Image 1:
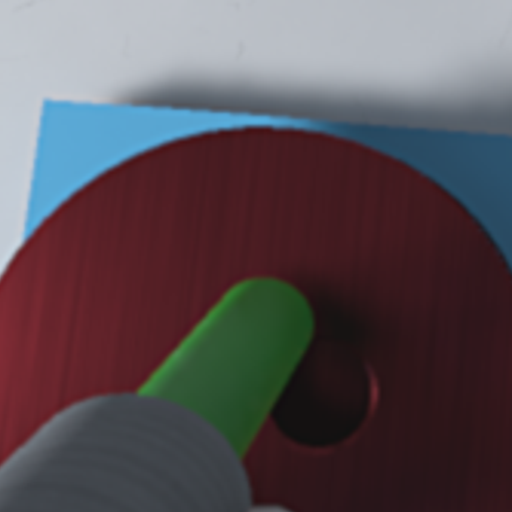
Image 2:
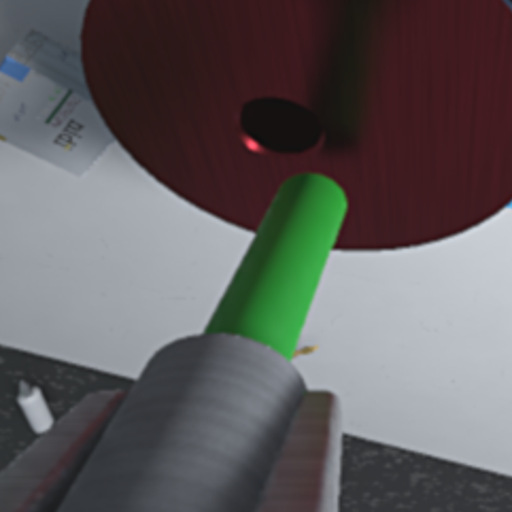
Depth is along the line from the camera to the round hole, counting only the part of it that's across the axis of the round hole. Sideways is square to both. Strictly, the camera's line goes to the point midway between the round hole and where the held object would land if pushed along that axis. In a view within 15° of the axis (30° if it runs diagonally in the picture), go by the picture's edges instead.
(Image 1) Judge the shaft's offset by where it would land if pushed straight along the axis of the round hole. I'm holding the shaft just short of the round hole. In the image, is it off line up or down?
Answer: up
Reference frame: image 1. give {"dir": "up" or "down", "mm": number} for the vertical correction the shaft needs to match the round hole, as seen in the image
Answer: {"dir": "down", "mm": 14}
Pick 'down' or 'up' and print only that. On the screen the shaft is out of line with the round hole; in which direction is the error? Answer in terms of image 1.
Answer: up
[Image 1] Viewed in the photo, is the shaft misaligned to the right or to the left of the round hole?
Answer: Left
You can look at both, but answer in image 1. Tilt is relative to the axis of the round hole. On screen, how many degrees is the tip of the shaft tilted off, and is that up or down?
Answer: 15°, up
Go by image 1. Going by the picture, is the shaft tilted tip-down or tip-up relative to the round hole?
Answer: tip-up
